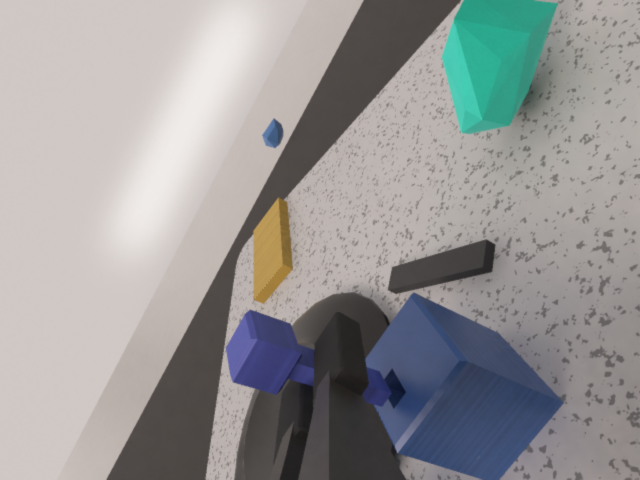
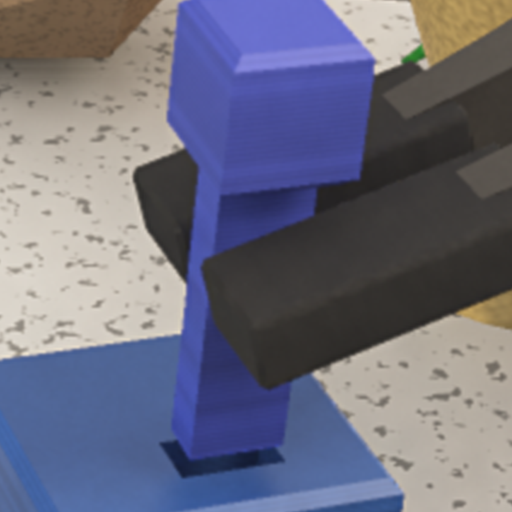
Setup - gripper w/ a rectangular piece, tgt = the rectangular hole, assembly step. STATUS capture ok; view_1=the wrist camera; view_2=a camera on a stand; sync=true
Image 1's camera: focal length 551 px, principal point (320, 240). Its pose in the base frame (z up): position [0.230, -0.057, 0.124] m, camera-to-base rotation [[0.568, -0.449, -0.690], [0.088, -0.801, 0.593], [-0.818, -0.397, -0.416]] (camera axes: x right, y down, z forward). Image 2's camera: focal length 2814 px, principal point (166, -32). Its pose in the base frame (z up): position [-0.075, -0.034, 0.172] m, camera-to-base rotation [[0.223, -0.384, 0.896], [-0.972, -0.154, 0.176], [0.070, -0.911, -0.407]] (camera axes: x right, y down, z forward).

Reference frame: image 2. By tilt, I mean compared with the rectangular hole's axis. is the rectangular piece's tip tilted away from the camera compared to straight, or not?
yes
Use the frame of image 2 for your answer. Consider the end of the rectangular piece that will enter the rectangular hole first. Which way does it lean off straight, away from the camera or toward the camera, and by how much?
Away from the camera, 2°
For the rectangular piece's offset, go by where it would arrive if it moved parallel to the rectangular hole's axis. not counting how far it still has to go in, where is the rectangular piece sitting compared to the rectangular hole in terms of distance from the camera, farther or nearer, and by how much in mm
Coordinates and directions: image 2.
nearer, 1.6 mm
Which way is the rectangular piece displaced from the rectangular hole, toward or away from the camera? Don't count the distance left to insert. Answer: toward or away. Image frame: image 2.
toward
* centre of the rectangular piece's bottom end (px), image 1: (381, 389)
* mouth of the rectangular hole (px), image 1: (392, 388)
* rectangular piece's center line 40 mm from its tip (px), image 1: (240, 344)
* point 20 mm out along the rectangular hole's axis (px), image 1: (329, 364)
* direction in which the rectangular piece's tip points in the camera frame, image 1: [0.84, 0.36, 0.41]
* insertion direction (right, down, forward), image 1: [0.82, 0.40, 0.42]
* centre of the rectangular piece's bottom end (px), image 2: (226, 440)
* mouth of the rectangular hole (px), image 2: (222, 452)
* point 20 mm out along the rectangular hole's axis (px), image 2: (241, 251)
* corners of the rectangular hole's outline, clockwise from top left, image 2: (158, 442), (261, 426), (286, 461), (182, 478)
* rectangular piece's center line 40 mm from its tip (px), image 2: (276, 28)
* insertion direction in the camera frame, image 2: [-0.07, 0.91, 0.41]
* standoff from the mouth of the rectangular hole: 2.3 mm
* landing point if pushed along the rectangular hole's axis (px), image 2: (224, 462)
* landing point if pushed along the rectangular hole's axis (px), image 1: (388, 391)
